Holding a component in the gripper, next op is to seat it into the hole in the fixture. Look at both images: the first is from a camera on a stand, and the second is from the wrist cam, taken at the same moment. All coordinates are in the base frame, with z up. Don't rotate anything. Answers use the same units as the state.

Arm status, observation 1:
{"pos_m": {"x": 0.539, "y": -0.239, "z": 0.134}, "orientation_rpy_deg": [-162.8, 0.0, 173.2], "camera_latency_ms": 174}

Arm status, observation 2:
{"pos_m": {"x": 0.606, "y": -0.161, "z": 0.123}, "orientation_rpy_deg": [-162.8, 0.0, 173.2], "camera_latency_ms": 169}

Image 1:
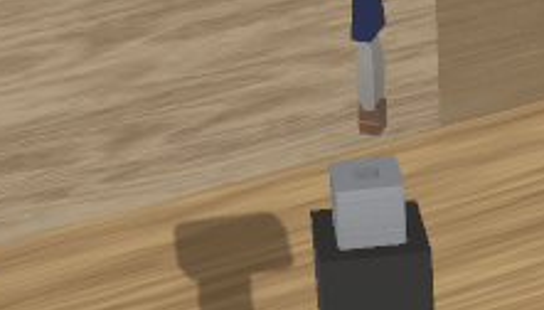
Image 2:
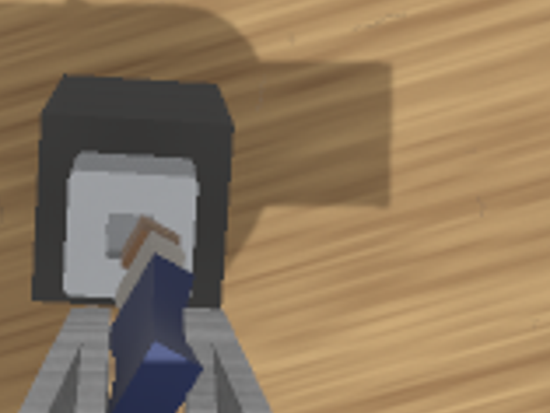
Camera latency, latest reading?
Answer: 169 ms

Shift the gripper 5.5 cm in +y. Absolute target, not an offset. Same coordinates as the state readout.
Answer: {"x": 0.606, "y": -0.106, "z": 0.123}

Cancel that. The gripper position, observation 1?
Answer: {"x": 0.539, "y": -0.239, "z": 0.134}
